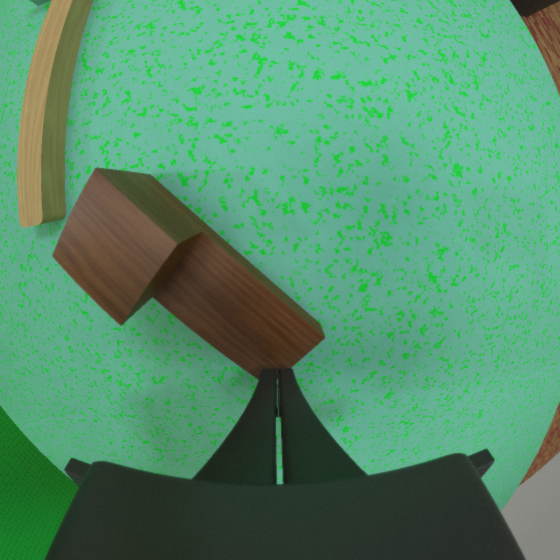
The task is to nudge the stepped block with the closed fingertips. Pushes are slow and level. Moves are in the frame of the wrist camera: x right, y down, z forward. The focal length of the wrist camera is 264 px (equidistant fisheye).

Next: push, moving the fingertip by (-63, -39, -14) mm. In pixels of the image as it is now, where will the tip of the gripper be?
(126, 283)

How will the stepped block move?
It slides, and turns clockwise by about 25° (seen from above).

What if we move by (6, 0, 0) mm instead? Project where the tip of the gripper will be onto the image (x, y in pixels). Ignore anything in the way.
(290, 373)

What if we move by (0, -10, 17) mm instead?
(277, 342)

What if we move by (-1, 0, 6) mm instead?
(275, 368)

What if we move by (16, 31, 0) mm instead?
(310, 431)
